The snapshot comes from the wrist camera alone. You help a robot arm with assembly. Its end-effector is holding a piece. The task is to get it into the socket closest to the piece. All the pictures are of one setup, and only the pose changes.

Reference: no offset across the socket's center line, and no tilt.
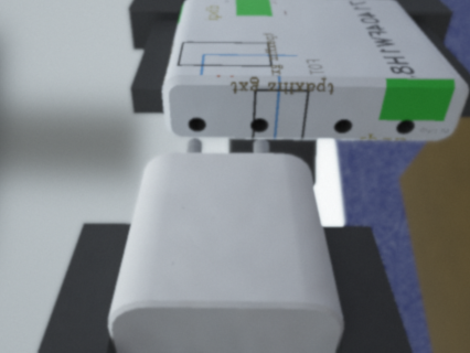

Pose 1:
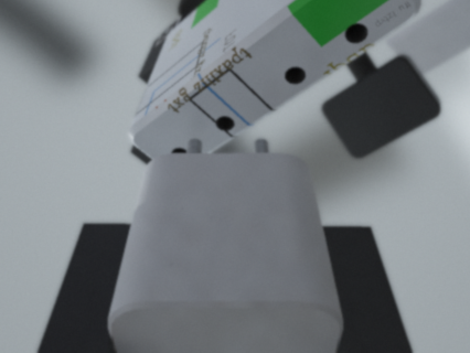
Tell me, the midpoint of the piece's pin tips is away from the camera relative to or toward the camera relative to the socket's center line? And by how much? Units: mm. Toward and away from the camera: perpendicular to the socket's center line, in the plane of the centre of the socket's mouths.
Toward, 3.3 mm
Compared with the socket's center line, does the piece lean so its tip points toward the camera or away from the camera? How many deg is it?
Away, 2°
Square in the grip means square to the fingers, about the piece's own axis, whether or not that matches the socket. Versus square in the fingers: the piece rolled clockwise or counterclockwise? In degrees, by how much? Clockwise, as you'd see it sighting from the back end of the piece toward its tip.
Counterclockwise, 1°
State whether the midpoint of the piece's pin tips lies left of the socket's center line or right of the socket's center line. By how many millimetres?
Right, 7.7 mm

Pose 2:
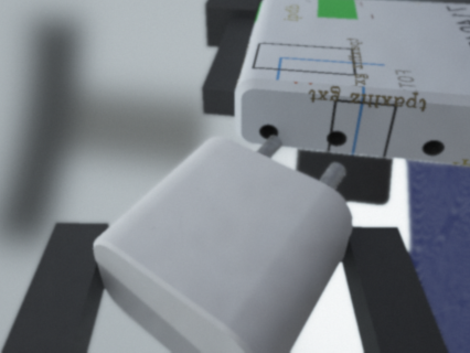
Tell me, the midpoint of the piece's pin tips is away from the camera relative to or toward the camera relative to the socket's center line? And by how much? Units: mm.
Away, 2.5 mm
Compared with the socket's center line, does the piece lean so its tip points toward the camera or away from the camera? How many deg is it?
0°
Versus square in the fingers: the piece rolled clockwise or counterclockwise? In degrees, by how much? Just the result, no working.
Counterclockwise, 1°
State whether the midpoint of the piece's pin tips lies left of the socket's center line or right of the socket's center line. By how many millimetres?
Right, 1.4 mm
